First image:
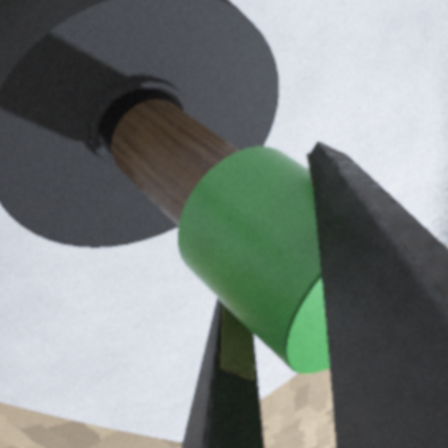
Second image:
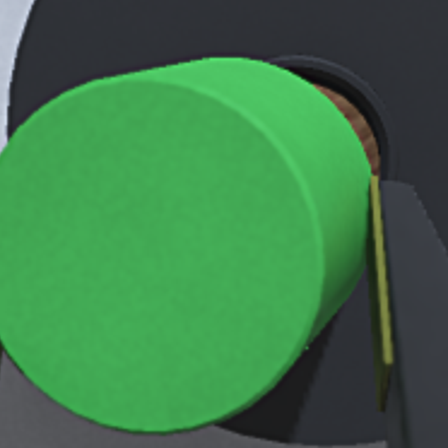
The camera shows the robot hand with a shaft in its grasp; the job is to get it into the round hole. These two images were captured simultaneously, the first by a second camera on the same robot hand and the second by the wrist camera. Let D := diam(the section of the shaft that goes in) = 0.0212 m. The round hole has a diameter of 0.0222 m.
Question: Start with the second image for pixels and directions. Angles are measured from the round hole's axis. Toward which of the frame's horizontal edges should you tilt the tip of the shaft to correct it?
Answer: Toward the top edge
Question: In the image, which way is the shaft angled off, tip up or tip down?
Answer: Tip down
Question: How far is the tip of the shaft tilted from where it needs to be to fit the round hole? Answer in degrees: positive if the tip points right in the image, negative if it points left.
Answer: +13°
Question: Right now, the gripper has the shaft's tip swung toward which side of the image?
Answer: Right
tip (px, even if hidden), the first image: (147, 137)
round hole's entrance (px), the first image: (140, 126)
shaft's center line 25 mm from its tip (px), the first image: (201, 182)
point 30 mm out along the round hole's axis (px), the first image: (185, 204)
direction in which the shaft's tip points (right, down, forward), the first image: [-0.60, -0.45, 0.66]
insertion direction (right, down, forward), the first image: [-0.46, -0.64, 0.61]
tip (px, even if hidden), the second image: (297, 165)
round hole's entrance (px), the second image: (295, 159)
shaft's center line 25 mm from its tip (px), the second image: (256, 189)
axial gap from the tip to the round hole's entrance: 5 mm
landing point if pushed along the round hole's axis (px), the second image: (295, 158)
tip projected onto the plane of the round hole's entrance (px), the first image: (141, 126)
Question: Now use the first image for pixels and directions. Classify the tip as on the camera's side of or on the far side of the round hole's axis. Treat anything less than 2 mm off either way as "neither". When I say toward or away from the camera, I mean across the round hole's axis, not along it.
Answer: neither
